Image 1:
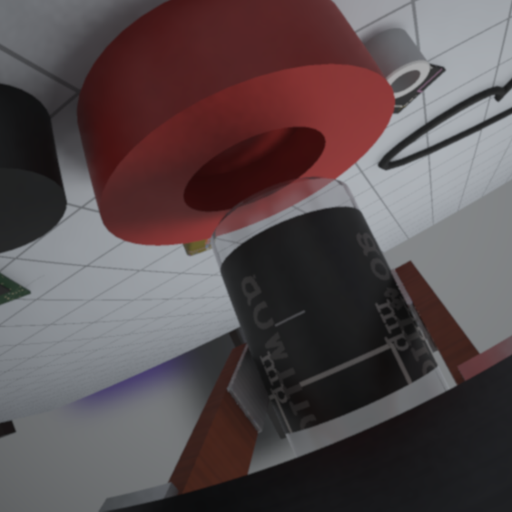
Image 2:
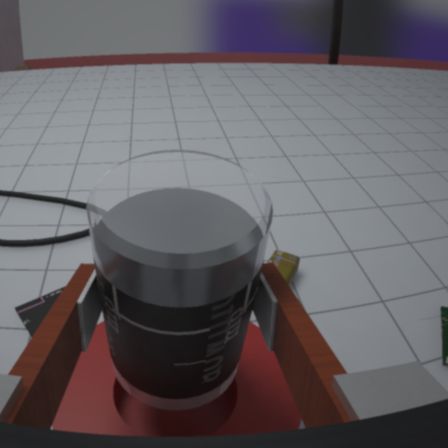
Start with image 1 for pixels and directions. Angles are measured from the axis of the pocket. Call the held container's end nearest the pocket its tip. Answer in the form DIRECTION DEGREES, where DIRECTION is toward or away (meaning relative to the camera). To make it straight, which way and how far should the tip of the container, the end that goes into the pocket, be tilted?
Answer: toward 6
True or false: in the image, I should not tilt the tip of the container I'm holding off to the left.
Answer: False
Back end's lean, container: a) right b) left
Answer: b
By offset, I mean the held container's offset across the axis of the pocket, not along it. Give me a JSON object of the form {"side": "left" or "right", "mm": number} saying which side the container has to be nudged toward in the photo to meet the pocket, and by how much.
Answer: {"side": "left", "mm": 1}
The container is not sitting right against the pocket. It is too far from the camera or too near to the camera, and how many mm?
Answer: Too far from the camera, by 5 mm.
